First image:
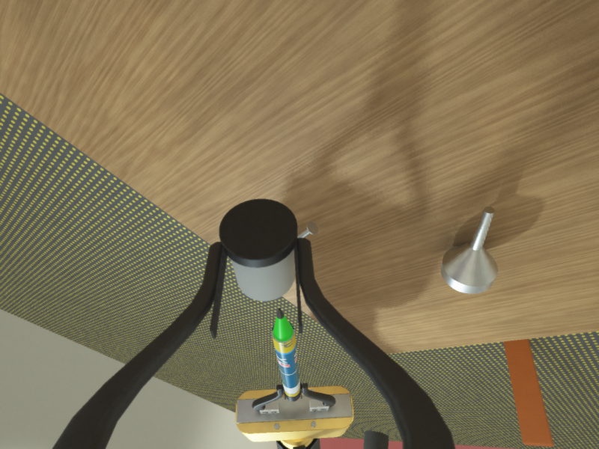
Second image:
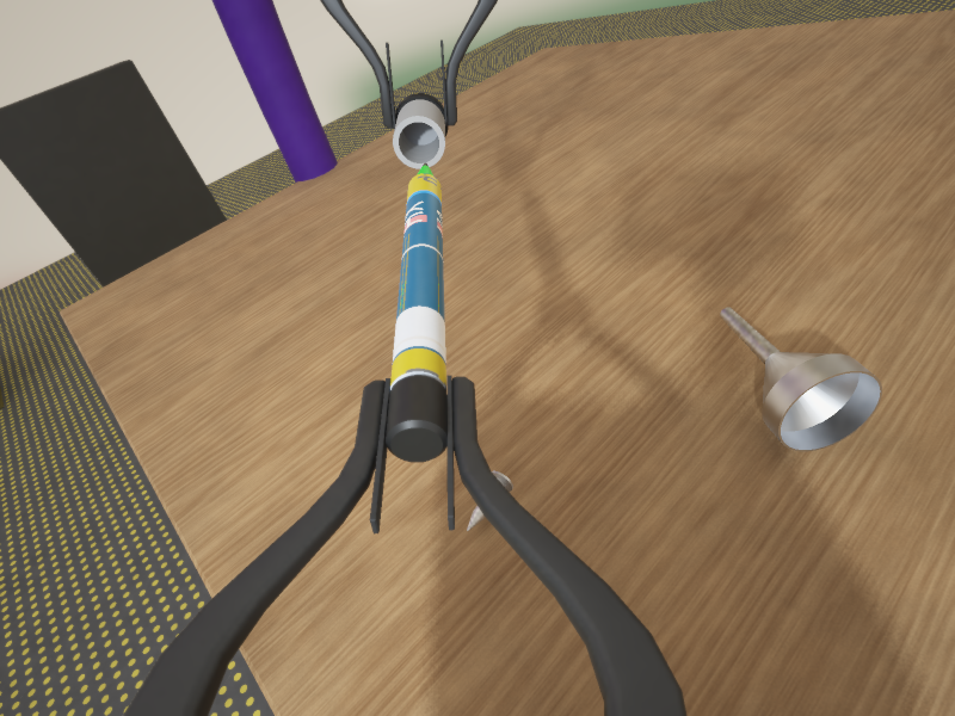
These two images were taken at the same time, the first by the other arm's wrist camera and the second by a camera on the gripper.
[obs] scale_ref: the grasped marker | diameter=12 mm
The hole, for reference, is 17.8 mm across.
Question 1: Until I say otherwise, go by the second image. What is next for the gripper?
Shift the grasped marker 3 mm left. Then push it straight in.
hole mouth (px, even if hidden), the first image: x=265, y=274
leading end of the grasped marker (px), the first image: x=279, y=309
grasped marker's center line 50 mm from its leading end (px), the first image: x=285, y=348
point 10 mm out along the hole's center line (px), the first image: x=268, y=287
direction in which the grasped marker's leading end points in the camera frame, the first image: [-0.04, -0.63, -0.77]
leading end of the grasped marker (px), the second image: x=425, y=164
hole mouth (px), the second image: x=419, y=143
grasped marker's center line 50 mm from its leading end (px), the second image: x=423, y=219
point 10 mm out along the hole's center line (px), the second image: x=418, y=151
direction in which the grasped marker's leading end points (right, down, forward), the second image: [-0.05, -0.63, 0.77]
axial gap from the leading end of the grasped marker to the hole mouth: 29 mm
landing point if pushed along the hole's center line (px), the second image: x=427, y=140
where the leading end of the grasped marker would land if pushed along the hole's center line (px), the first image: x=275, y=277
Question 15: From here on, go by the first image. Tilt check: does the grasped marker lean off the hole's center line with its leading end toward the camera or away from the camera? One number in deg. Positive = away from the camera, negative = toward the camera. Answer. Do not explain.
0
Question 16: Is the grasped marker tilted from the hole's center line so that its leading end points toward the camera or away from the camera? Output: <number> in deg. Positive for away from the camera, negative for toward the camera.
0
